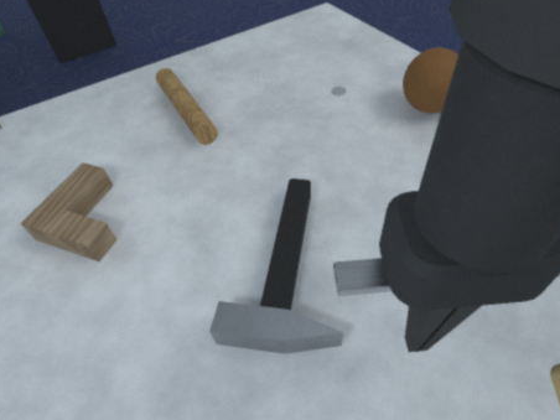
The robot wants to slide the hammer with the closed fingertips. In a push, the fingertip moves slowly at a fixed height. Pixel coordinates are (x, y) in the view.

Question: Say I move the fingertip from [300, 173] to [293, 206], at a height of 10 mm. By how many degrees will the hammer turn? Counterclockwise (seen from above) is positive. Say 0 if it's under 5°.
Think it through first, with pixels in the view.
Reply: In the view, it goes mostly down.
The center of mass is at [268, 320].
The push's line passes through the center of mass.
Pushing down, through the center of mass, slides it with almost no turn.
Answer: 0
